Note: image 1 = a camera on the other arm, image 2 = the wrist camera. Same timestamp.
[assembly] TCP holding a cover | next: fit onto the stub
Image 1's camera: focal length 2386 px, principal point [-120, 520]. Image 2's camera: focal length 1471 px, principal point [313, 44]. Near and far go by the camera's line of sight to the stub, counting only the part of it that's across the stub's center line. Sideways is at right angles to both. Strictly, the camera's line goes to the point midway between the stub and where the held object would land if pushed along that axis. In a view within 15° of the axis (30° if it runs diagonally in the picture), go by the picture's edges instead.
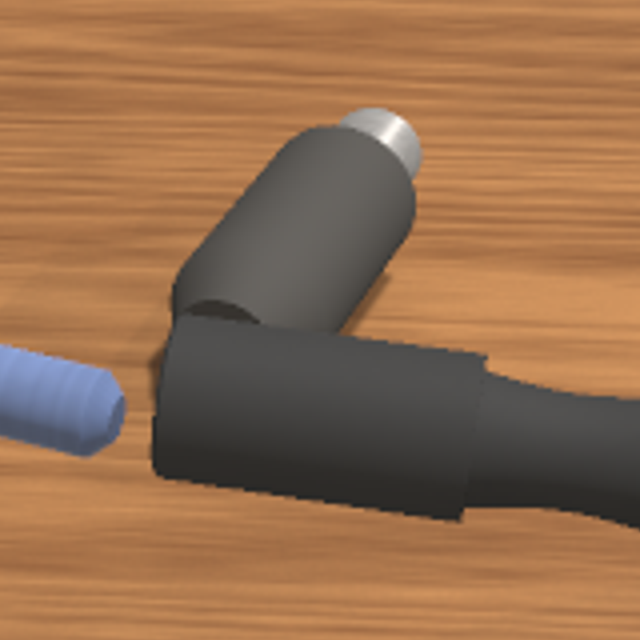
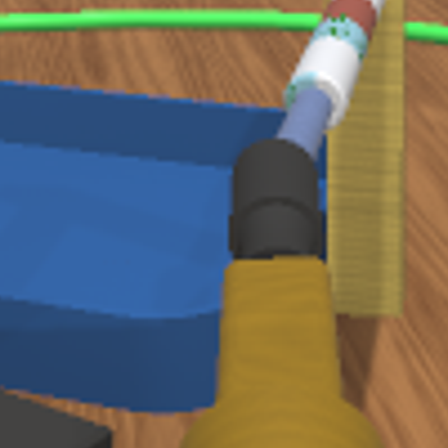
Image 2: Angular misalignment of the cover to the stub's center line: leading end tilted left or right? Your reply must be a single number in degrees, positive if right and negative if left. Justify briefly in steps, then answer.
Leading end at [274, 177]
50 mm back along its center line: [279, 393]
If it were straight, that would be at [181, 392]
The difference has a component of 90.8 px right
At about 11.95 px/mm, that's 90.8 / 11.95 = 7.6 mm
Its back end leans asin(7.6 / 50) = 9° that way, so its leading end points left
Answer: -9

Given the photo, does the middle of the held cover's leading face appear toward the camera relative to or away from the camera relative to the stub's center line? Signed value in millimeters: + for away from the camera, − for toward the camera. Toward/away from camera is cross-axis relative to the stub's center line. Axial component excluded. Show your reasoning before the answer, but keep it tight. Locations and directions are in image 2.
Image 2: leading end at [274, 177], stub at [278, 188]
Image 1: leading end at [166, 395], stub at [117, 419]
Let g be the gap along the axis, d the offset away from image 2's camera, and s the offset to the right in image 2
s ≈ -0.9 mm
In image 2 it looks -1.0 mm out along the axis: 0.4 g + 0.92 d + 0.01 s = -1.0
In image 1 it looks 2.5 mm out along the axis: 0.96 g + 0.07 d + 0.28 s = 2.5
Solving: g = 3.0 mm, d = -2.4 mm
Answer: -2.4

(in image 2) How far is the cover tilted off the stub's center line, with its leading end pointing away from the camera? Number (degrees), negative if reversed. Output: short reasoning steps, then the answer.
Leading end at [274, 177]
50 mm back along its center line: [279, 393]
If it were straight, that would be at [181, 392]
The difference has a component of 33.5 px toward the camera
At about 10.51 px/mm, that's 33.5 / 10.51 = 3.2 mm
Its back end leans asin(3.2 / 50) = 4° that way, so its leading end points away from the camera
Answer: +4
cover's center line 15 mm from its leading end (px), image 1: [417, 431]
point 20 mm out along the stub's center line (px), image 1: [436, 498]
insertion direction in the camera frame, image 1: [-0.90, -0.25, 0.37]
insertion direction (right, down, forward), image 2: [0.13, -0.27, 0.95]
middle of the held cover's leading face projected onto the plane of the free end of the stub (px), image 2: [278, 168]
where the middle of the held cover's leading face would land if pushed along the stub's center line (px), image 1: [119, 384]
